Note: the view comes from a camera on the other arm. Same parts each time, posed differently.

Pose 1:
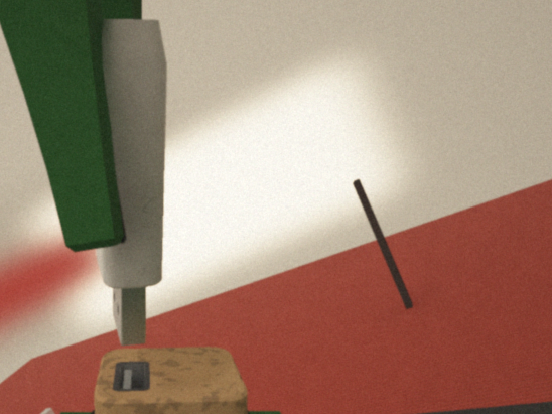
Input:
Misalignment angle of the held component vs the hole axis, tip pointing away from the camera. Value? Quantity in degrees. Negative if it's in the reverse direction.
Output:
13
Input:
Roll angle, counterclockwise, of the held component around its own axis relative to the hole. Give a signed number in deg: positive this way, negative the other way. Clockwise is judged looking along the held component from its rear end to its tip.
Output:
10
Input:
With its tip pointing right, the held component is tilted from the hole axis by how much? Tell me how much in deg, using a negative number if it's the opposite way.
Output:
-1
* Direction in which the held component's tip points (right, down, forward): [-0.01, 0.92, 0.38]

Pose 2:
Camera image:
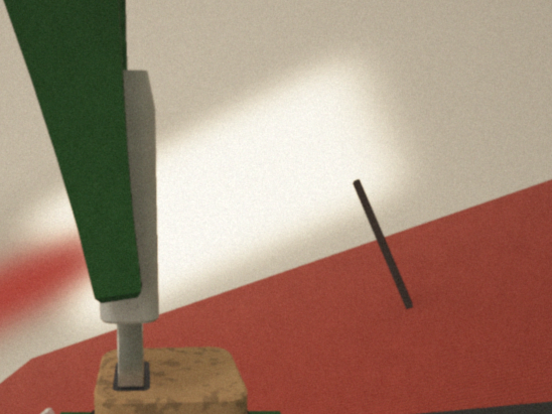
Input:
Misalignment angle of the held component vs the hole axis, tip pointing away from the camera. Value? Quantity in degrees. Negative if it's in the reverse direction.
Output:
0
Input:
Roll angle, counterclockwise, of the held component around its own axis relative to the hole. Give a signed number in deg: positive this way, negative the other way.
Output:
0
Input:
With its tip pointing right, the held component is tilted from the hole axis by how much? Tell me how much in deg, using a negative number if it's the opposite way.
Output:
0
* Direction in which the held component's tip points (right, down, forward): [0.02, 0.98, 0.18]

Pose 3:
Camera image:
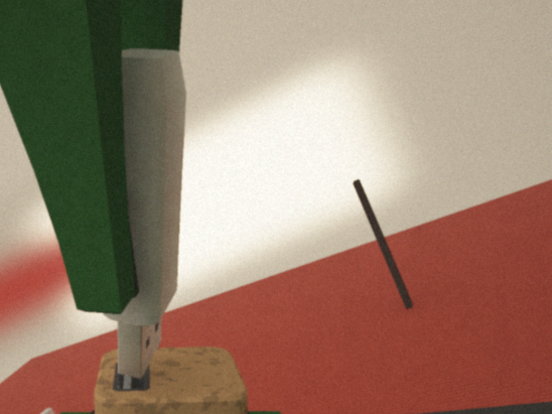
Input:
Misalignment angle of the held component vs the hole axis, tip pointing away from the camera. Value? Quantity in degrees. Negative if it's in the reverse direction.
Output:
16
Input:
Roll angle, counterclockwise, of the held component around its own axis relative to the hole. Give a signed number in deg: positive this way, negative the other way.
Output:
-19
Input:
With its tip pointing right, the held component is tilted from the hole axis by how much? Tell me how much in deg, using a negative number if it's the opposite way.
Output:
-2
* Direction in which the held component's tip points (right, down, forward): [-0.02, 0.90, 0.44]

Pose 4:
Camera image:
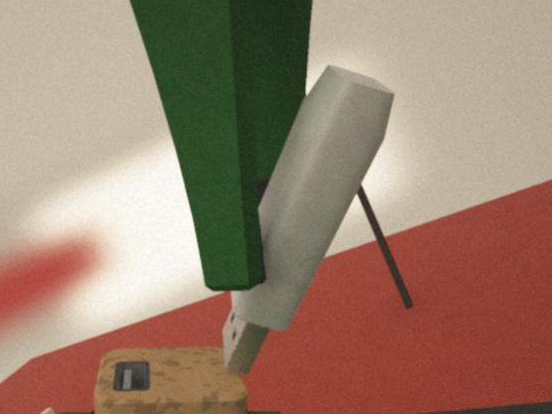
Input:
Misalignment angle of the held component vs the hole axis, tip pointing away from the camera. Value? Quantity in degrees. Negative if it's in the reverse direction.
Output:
20
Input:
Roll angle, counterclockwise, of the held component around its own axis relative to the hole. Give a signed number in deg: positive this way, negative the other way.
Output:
-3
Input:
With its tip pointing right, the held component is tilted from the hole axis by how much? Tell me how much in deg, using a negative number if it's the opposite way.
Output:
-18
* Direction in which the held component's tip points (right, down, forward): [-0.27, 0.83, 0.49]

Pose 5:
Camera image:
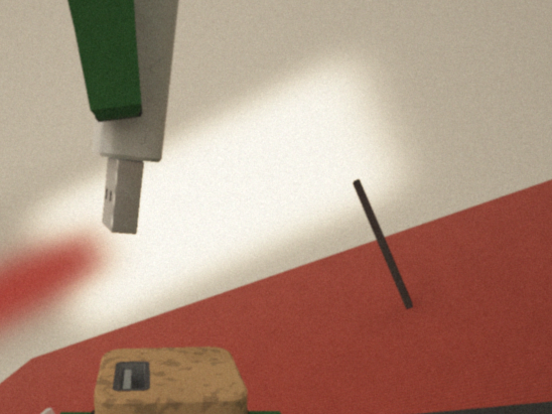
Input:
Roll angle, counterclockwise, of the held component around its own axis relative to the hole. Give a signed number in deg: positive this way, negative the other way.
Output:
11
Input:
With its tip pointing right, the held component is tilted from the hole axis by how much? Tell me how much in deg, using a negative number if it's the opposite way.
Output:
-7
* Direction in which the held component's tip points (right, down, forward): [-0.11, 0.98, 0.17]

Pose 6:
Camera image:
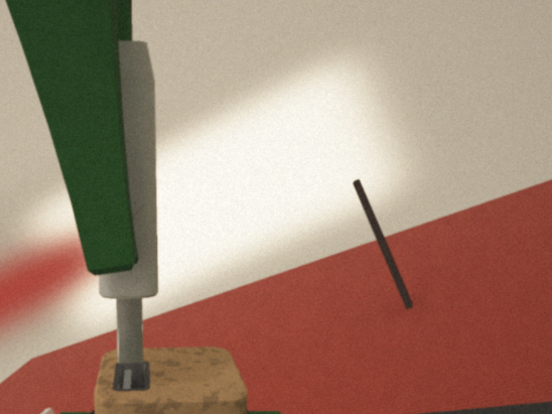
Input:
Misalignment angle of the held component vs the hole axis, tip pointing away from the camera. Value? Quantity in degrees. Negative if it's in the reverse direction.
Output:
0
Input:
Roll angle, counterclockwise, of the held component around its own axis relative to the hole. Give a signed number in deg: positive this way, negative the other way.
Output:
0
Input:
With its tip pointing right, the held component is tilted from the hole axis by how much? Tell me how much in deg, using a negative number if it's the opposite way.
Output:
0
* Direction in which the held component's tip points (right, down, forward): [0.02, 0.98, 0.18]

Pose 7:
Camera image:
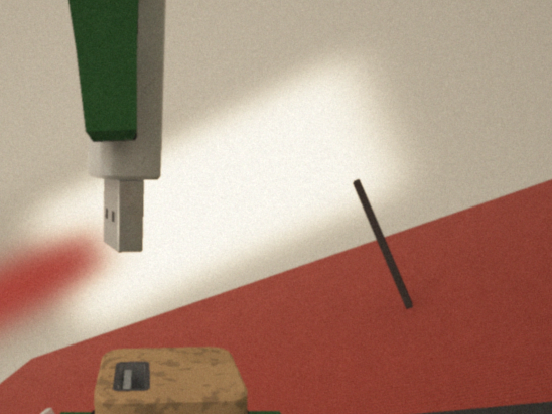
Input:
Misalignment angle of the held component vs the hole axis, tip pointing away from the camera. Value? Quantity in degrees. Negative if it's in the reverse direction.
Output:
0
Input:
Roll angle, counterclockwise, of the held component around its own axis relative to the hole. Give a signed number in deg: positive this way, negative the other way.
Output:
16
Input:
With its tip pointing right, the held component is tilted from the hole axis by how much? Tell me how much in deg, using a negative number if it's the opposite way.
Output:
-3
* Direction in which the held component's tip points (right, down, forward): [-0.03, 0.98, 0.18]

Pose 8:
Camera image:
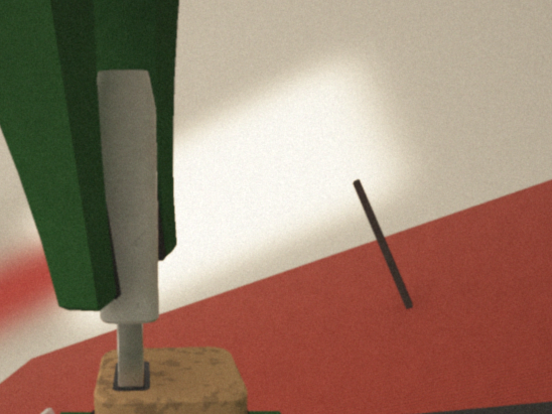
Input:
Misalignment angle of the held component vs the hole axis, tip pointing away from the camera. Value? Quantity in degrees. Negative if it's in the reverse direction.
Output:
0
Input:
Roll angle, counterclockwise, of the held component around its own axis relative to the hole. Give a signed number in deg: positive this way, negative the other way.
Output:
0
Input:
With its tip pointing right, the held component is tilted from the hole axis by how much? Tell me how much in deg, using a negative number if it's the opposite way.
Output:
0
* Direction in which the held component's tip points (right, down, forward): [0.02, 0.98, 0.18]
